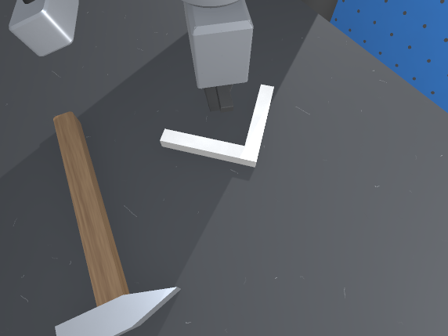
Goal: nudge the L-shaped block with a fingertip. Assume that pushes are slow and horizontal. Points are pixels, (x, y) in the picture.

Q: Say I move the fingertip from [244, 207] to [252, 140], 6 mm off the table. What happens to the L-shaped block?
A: It slides, and turns counterclockwise by about 25° (seen from above).
